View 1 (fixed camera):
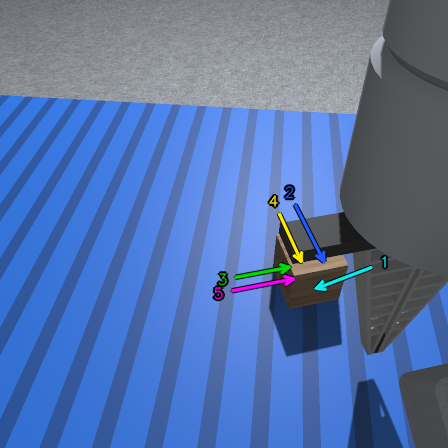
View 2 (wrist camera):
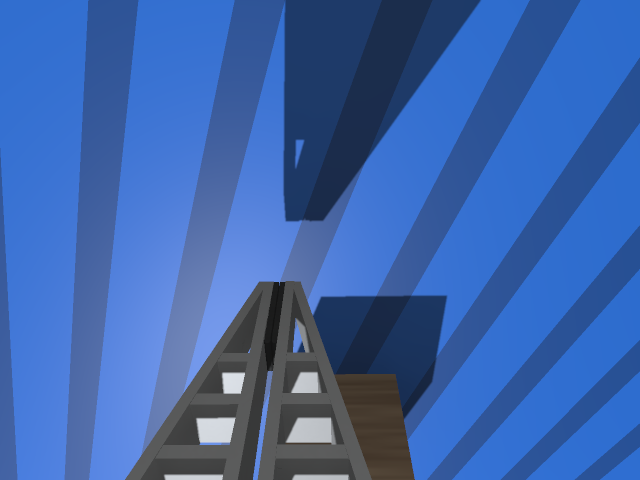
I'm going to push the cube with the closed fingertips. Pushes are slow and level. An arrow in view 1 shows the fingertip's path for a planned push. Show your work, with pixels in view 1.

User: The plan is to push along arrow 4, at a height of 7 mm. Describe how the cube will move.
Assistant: Center of mass: (307, 267)
Path: (279, 214) to (301, 261)
Looking along the push, its line passes 1 mm left of the center of mass.
That leaves almost no lever to turn it.
Answer: It slides along with almost no turn.
